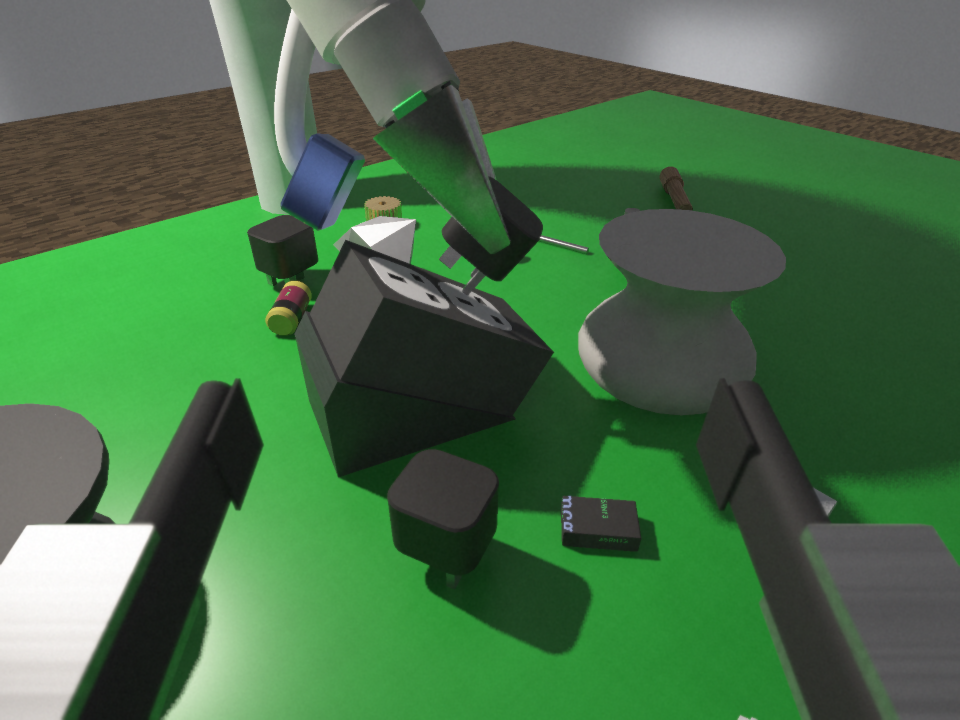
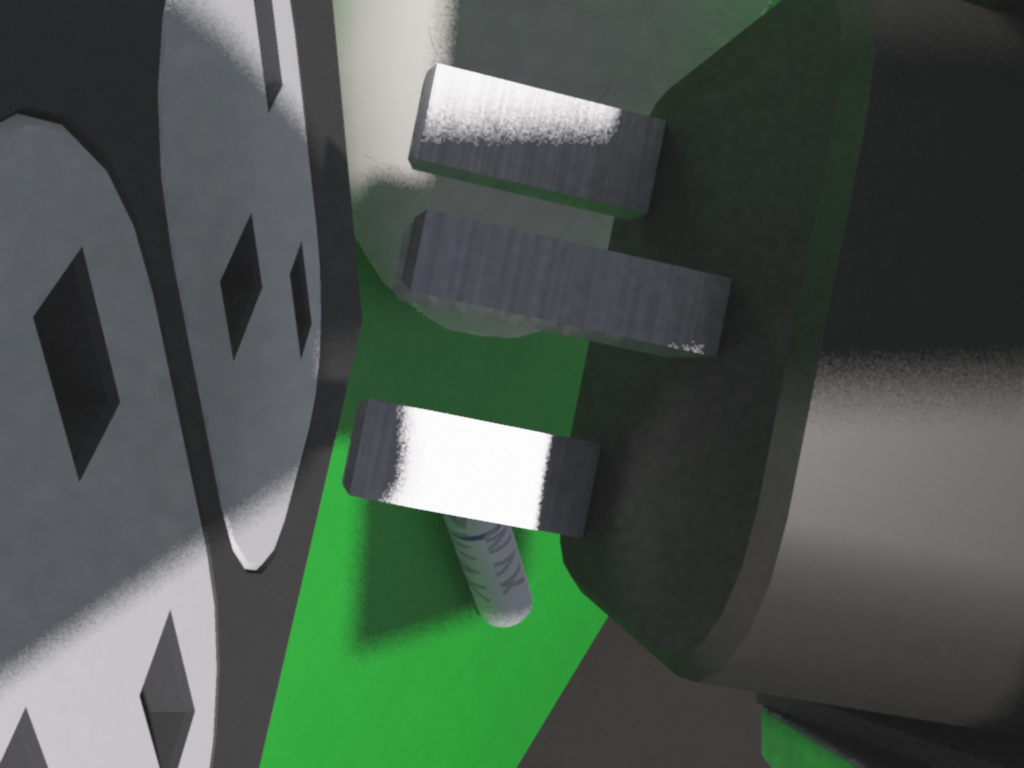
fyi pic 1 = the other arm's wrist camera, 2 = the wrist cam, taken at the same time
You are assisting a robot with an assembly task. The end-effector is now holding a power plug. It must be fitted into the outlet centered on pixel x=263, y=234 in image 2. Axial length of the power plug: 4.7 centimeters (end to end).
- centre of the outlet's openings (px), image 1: x=475, y=305
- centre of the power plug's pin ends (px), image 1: x=455, y=272
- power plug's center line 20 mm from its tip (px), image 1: x=478, y=245
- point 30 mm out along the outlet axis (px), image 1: x=502, y=258
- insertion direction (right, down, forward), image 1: [-0.49, 0.81, 0.33]
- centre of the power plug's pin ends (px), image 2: x=393, y=267
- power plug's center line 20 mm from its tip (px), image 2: x=718, y=338
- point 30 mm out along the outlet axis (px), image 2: x=671, y=234
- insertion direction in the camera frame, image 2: [-1.00, 0.00, 0.01]
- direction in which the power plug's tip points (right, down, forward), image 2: [-0.97, -0.20, -0.17]
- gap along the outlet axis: 11.7 mm
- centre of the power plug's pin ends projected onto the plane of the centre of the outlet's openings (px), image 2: x=191, y=267
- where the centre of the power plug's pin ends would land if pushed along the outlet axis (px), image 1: x=445, y=290
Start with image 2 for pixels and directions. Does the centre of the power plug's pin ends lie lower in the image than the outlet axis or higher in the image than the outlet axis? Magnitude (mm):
lower, 2.1 mm
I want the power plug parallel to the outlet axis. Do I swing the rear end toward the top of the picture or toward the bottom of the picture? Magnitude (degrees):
up, 13°
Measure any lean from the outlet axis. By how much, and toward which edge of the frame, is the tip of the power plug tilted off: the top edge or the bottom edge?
13° toward the top edge
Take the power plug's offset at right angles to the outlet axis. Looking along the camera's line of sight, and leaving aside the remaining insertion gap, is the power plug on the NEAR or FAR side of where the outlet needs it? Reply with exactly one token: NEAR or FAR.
NEAR
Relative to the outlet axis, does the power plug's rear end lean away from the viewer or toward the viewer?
away
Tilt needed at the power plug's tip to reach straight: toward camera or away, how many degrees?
Away, 9°
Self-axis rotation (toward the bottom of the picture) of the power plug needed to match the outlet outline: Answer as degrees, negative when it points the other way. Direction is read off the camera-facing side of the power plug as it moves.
34
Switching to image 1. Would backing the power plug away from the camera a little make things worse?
No
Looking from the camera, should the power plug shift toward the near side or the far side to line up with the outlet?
Far side
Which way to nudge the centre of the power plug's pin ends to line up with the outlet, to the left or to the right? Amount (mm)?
right, 18.1 mm
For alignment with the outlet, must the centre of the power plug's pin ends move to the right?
yes
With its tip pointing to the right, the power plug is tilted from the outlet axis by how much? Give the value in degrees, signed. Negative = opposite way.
-11
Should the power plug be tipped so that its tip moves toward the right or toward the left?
Its tip should move toward the right.
